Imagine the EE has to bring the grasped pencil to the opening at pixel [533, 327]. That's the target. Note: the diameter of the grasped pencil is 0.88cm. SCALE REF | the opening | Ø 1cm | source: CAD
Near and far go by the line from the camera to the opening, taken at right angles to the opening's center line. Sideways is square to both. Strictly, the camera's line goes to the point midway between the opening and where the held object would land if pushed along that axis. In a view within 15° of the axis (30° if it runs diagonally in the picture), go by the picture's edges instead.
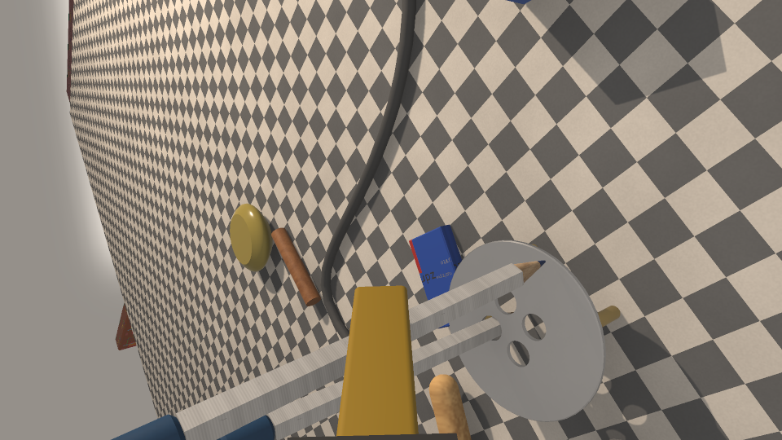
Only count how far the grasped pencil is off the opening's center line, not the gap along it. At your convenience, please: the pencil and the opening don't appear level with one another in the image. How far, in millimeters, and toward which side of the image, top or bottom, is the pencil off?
Toward the top, 19 mm

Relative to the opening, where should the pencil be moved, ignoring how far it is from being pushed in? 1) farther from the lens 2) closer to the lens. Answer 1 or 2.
1

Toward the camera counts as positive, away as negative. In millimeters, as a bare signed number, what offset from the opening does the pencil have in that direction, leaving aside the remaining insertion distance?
19

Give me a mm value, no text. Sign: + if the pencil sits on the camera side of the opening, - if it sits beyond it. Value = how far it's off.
19

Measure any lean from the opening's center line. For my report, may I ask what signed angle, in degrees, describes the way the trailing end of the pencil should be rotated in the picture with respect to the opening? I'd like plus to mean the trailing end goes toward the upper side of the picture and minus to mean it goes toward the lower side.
+4°

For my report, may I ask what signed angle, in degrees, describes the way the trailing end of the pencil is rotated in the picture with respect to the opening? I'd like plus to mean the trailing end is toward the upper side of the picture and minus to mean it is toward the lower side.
-4°

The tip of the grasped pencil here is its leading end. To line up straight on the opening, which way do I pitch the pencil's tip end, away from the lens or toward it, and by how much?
Away from the lens, 4°

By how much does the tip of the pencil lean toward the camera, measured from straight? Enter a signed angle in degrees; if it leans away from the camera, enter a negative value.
4°
